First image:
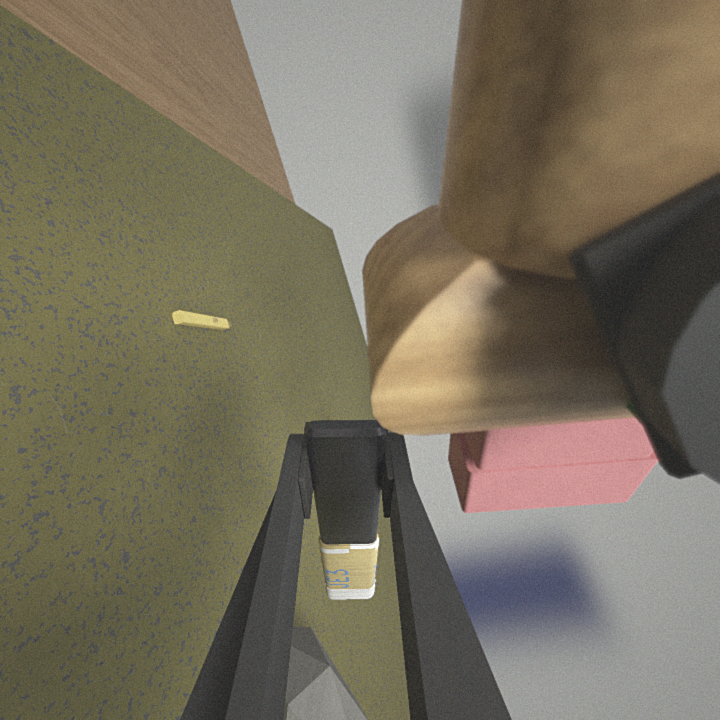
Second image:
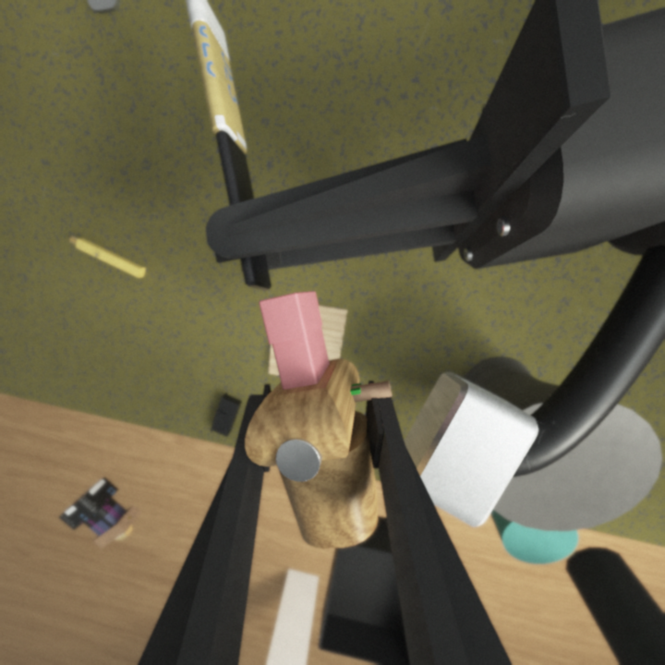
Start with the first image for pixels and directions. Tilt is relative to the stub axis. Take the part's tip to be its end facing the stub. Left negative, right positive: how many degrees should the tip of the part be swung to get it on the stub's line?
-6°
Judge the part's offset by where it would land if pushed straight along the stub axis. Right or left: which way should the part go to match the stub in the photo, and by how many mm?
Left, 33 mm
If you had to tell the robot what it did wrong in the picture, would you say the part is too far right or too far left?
I'd say it's too far right.
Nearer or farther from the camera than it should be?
nearer
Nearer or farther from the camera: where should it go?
farther
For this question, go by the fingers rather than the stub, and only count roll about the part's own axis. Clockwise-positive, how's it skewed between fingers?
-10°
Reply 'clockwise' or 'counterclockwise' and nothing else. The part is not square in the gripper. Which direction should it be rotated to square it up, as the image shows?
clockwise
